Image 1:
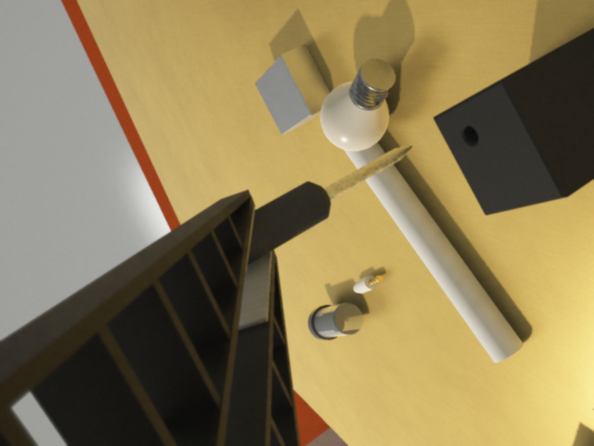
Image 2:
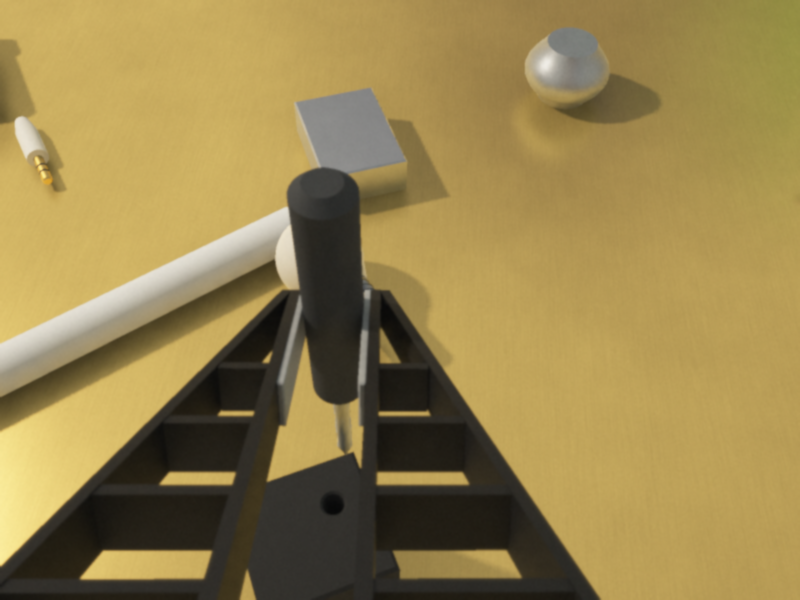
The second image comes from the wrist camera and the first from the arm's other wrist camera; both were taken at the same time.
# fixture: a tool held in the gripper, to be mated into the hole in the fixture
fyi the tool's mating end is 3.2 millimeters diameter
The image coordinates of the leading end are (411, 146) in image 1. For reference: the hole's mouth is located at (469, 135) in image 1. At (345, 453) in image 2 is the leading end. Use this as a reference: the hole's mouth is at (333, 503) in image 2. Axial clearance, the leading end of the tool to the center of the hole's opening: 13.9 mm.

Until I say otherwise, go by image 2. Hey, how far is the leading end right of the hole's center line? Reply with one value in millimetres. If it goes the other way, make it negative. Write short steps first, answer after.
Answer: Leading end at (345, 453), hole at (333, 503)
Gap along the axis ≈ 13.9 mm
Pushed straight in, it lands at (348, 481)
Its miss has a component of 17.2 px right
Scale that way ≈ 4.45 px/mm
Offset = 17.2 / 4.45 = 3.9 mm
Answer: 3.9
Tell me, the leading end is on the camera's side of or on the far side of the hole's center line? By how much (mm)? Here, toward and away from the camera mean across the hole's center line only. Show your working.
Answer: Image 2: leading end at (345, 453), hole at (333, 503)
Image 1: leading end at (411, 146), hole at (469, 135)
Let g be the gap along the axis, d the offset away from image 2's camera, and s the offset to the right in image 2
s ≈ 3.9 mm
In image 2 it looks 9.8 mm out along the axis: 0.39 g + 0.92 d - 0.02 s = 9.8
In image 1 it looks 13.1 mm out along the axis: 0.79 g + 0.59 d - 0.18 s = 13.1
Solving: g = 13.8 mm, d = 4.9 mm
Answer: far side, 4.9 mm
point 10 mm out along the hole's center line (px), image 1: (440, 152)
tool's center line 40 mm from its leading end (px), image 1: (279, 221)
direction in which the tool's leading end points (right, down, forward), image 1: [0.82, -0.47, 0.34]
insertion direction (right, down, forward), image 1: [0.82, -0.47, 0.34]
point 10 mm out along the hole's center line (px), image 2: (330, 484)
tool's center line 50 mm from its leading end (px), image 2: (333, 315)
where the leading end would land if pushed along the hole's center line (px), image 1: (452, 123)
